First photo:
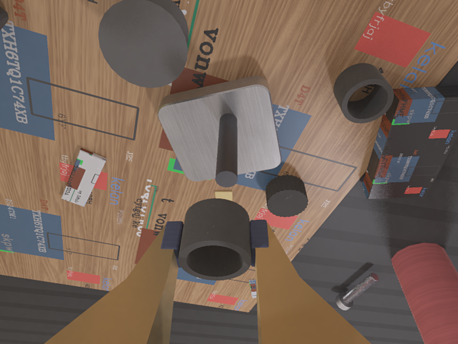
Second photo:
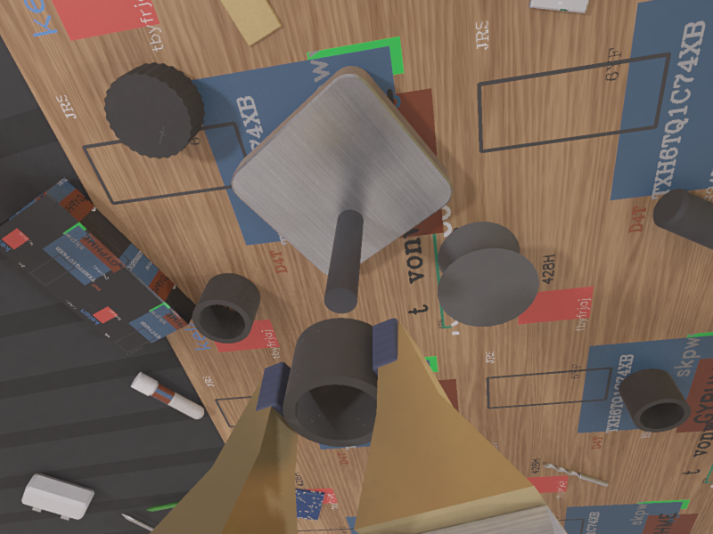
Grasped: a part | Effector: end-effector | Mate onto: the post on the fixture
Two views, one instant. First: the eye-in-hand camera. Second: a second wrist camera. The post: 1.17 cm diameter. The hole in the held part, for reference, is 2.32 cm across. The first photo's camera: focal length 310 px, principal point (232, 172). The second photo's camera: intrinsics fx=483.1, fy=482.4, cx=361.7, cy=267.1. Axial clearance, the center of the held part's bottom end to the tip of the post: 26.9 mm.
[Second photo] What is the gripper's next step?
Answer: It's lined up and straight, so push it straight on.
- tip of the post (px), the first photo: (226, 179)
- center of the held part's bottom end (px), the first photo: (217, 219)
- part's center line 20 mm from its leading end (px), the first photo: (215, 257)
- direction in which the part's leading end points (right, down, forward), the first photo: [0.01, -0.67, 0.74]
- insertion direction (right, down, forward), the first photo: [0.01, -0.67, 0.74]
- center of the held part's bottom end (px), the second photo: (344, 353)
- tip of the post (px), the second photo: (340, 301)
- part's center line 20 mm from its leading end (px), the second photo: (338, 407)
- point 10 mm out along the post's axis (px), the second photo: (338, 320)
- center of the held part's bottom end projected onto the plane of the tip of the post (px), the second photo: (349, 297)
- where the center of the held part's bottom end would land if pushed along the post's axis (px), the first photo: (219, 179)
